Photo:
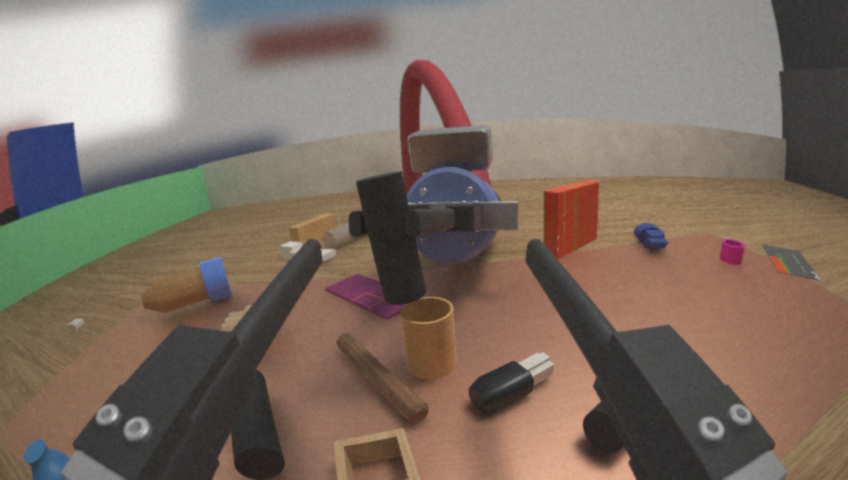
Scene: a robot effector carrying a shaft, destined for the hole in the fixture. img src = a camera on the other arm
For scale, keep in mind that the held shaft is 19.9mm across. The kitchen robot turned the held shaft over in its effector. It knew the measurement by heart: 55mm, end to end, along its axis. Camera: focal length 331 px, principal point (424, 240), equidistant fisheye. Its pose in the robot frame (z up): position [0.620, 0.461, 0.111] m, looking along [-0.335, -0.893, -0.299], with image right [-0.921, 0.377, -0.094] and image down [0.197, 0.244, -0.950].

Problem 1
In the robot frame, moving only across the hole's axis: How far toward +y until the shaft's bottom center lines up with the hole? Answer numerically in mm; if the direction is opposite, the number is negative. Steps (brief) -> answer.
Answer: Move to the right ≈ 9.0 mm, along [-0.95, 0.31, 0.00]
Move away from the viewer ≈ 0.3 mm, along [-0.31, -0.95, 0.00]
y: 9.0 × 0.31 + 0.3 × -0.95 = 2.5 mm
Final answer: 2.5

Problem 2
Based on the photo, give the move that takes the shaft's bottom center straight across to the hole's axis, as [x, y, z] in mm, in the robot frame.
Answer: [-8.6, 2.5, 0.0]

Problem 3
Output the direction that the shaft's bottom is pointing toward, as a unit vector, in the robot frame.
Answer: [-0.08, 0.06, -0.99]

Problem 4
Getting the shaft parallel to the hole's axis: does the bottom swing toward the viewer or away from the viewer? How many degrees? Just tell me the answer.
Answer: Away, 2 degrees
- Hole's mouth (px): (426, 309)
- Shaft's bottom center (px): (405, 294)
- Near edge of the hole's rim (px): (428, 321)
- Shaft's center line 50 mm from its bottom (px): (381, 188)
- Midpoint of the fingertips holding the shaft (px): (382, 223)
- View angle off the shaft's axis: 66 degrees
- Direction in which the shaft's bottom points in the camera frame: [0.19, 0.94, 0.27]
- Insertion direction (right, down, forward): [0.09, 0.95, 0.30]
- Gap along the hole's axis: 9.2 mm
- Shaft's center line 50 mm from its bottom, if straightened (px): (392, 186)
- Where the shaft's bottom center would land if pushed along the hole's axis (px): (407, 311)
